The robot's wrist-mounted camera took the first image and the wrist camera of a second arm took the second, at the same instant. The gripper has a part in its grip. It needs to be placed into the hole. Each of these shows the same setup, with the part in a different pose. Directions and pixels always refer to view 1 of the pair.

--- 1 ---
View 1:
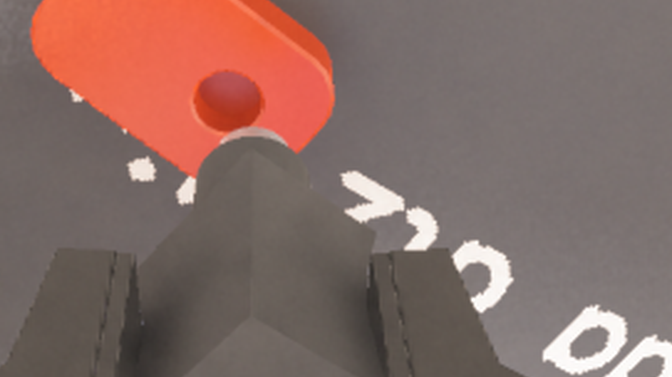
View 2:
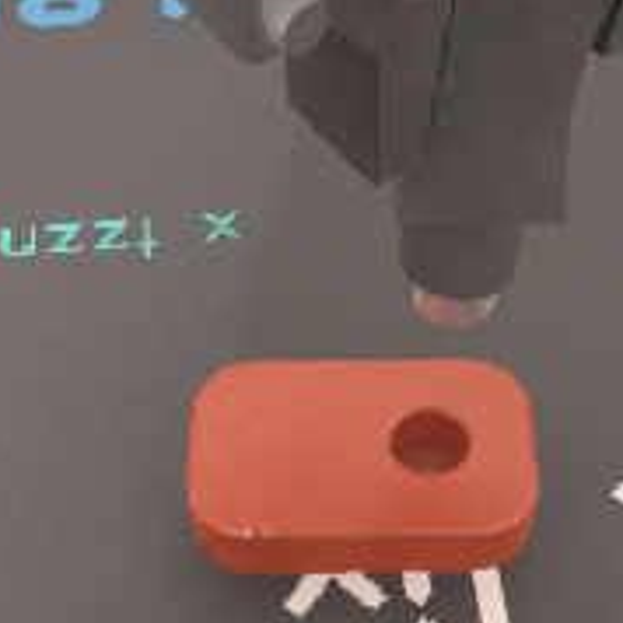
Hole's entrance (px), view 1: (227, 104)
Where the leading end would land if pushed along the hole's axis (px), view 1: (259, 88)

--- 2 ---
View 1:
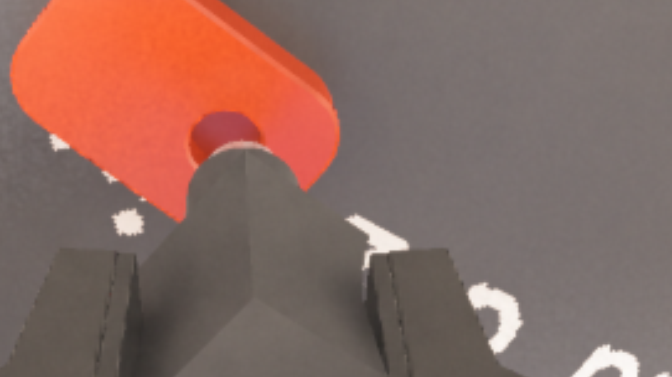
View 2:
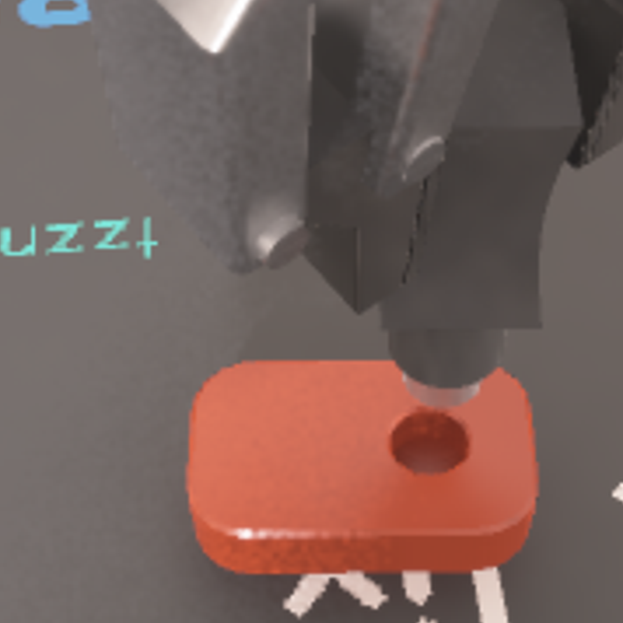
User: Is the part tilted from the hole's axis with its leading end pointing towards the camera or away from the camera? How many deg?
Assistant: 0 degrees
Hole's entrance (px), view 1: (225, 145)
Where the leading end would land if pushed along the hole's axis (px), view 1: (240, 140)

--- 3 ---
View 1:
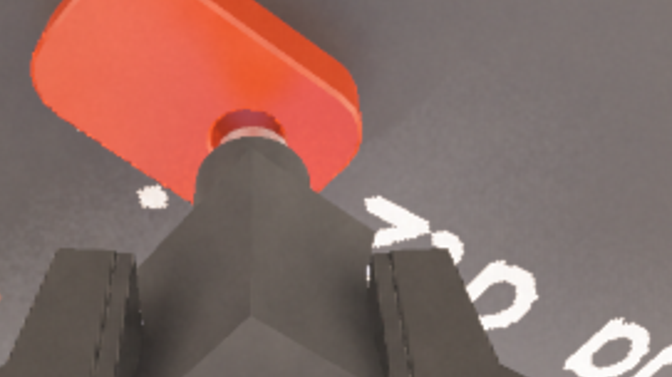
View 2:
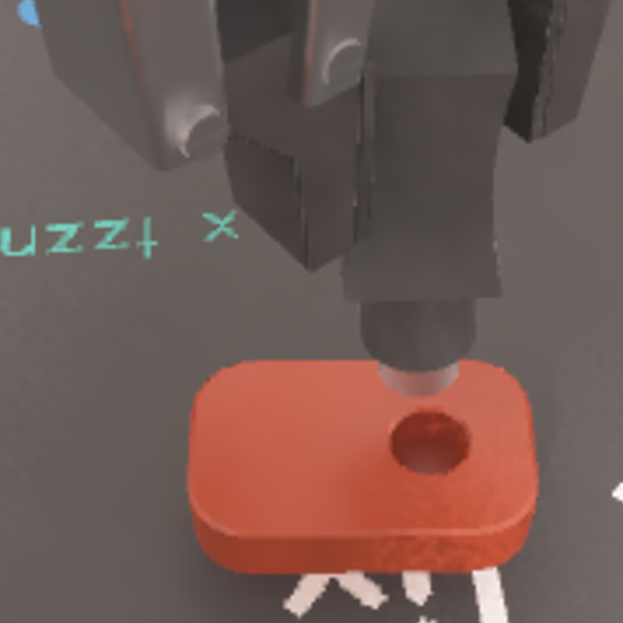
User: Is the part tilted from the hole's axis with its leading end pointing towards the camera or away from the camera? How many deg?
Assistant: 6 degrees away
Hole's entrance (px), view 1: (247, 142)
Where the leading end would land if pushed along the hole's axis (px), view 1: (254, 118)

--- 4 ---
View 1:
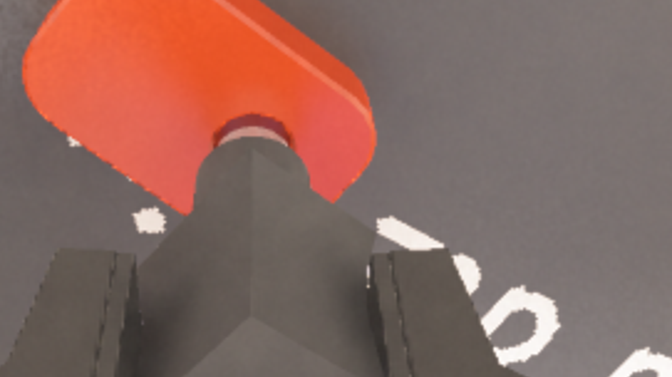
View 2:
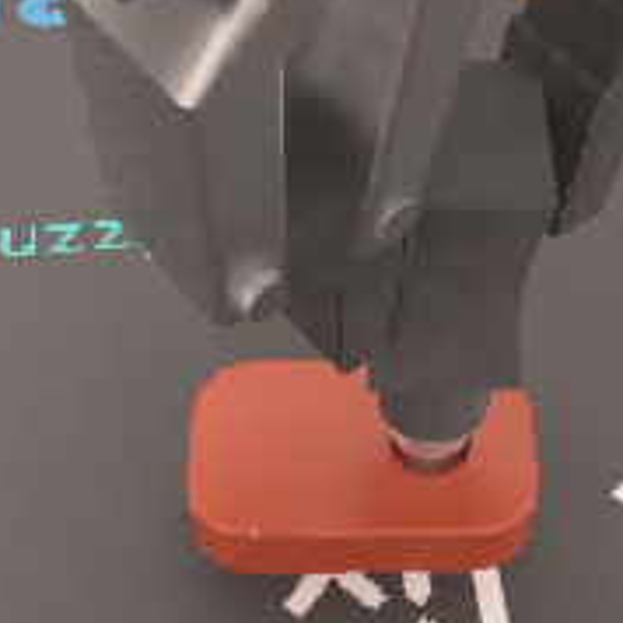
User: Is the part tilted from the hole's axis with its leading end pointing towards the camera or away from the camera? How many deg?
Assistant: 0 degrees
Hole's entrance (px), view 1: (252, 150)
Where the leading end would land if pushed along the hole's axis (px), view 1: (252, 150)

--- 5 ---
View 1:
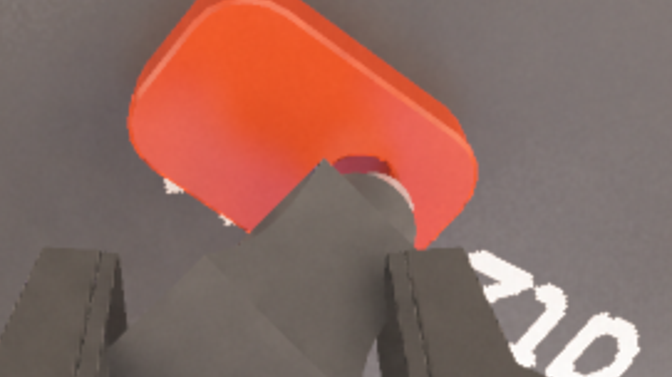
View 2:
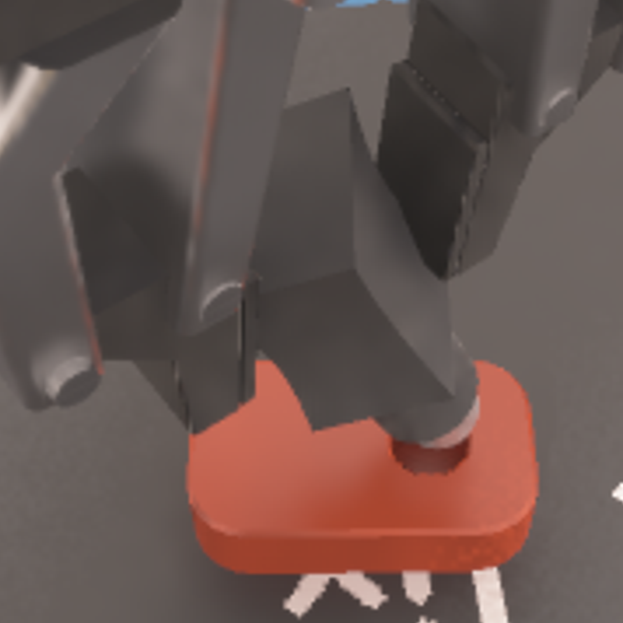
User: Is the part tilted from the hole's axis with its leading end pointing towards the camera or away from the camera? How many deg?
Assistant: 14 degrees away
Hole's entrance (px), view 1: (358, 191)
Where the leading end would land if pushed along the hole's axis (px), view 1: (373, 192)
